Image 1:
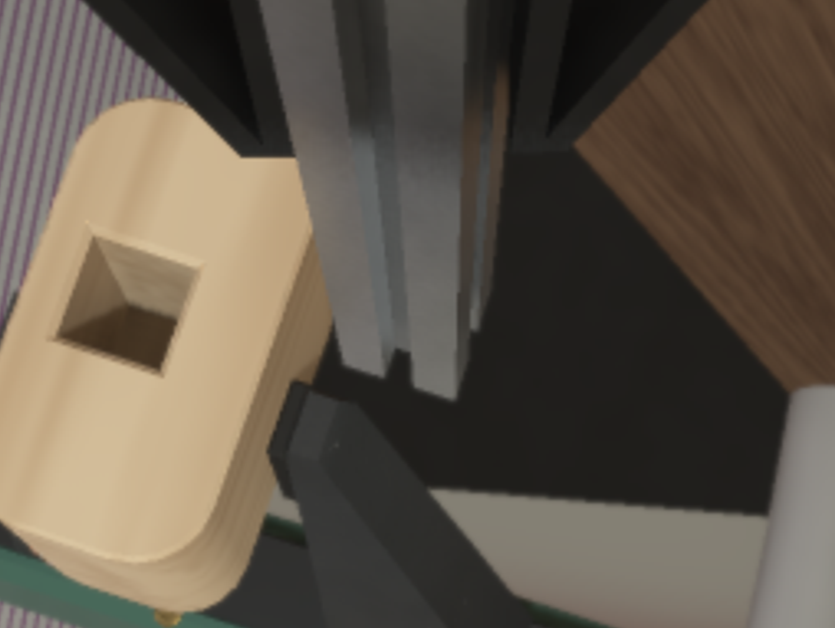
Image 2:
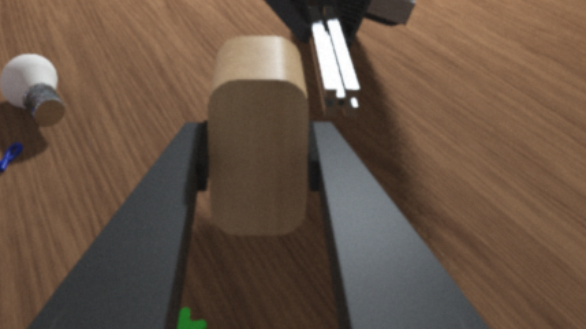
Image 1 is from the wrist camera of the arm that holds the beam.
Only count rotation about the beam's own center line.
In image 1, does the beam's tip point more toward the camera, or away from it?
Away

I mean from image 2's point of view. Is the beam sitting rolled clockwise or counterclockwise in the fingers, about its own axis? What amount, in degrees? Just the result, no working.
19 deg counterclockwise

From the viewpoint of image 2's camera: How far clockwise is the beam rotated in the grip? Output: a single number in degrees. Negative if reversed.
-19
